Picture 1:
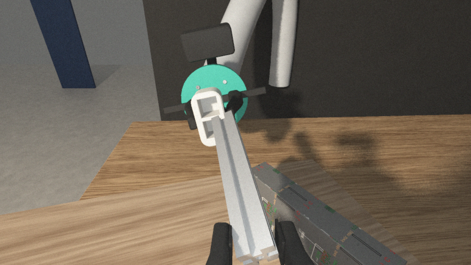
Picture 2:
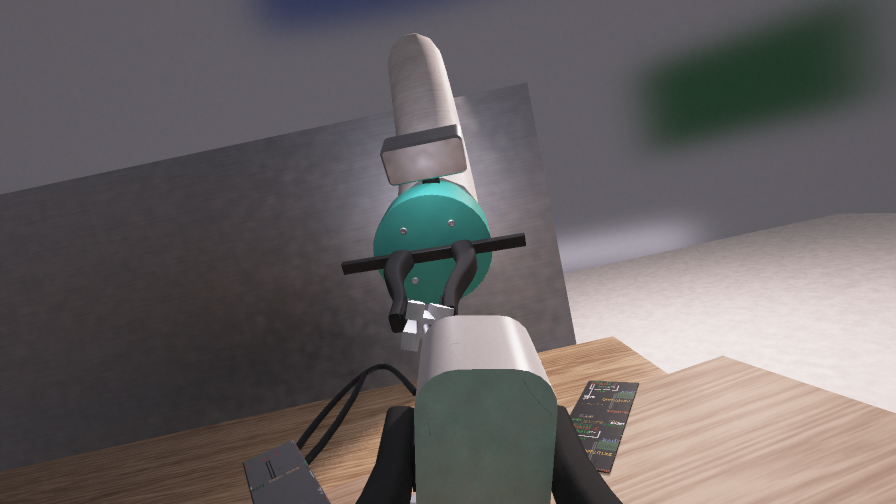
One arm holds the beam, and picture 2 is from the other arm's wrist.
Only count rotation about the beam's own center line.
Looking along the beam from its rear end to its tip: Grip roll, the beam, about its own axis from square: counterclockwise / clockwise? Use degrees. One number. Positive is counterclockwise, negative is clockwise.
18
